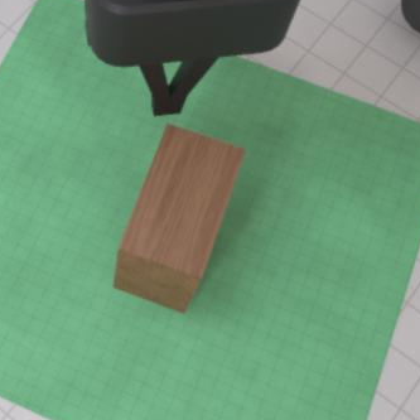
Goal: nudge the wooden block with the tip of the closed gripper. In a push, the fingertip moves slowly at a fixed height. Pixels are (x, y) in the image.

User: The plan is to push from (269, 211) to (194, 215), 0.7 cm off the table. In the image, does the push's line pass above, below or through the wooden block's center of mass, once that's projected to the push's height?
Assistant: Above it

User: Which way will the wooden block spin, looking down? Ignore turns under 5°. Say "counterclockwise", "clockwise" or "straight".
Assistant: counterclockwise
